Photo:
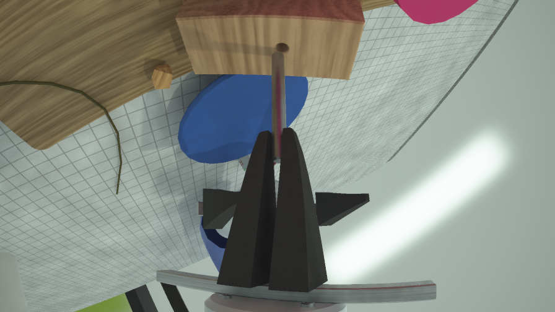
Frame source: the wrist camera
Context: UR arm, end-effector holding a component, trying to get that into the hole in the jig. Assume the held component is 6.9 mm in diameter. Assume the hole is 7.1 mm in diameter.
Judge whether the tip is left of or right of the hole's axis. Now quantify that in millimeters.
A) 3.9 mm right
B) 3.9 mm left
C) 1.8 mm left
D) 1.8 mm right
C
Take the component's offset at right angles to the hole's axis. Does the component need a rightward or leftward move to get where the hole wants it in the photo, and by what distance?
Rightward, 1.8 mm
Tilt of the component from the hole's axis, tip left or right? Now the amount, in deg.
Left, 5°
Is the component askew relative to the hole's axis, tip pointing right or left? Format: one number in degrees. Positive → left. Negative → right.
5
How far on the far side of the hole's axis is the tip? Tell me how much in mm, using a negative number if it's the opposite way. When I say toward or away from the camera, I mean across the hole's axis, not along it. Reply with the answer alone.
3.8
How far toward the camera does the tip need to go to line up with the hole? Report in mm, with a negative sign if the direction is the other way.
3.8
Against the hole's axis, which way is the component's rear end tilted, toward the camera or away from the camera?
Away
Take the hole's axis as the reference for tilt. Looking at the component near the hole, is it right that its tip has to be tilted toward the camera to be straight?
No
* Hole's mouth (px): [281, 48]
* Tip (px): [277, 55]
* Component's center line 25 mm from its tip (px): [278, 92]
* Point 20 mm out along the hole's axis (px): [279, 75]
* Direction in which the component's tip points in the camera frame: [-0.01, -0.93, 0.37]
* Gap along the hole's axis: 1.8 mm
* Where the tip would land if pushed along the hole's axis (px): [277, 53]
